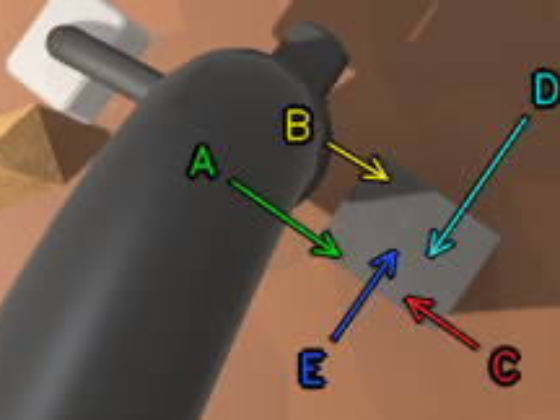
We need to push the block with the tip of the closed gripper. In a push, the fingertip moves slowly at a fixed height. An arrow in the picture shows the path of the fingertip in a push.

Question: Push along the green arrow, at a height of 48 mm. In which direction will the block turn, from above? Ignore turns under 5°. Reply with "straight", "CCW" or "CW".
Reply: CCW
